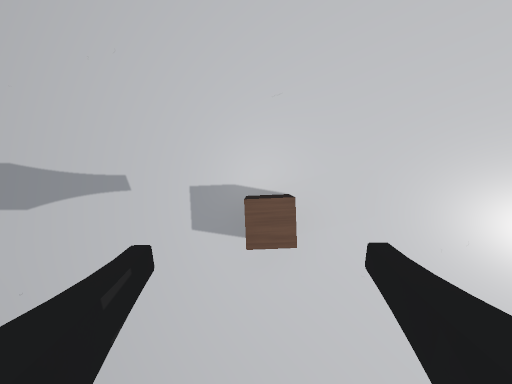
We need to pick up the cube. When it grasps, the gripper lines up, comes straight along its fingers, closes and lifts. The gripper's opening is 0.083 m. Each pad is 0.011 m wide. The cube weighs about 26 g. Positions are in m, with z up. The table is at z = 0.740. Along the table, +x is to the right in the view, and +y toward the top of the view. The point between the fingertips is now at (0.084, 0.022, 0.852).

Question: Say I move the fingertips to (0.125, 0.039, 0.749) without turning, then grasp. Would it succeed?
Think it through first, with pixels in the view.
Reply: Open fingertips: (257, 194) and (364, 193)
Their height above the table: 0.009 m
Way in: a finger hits the cube at (249, 213).
Answer: No.
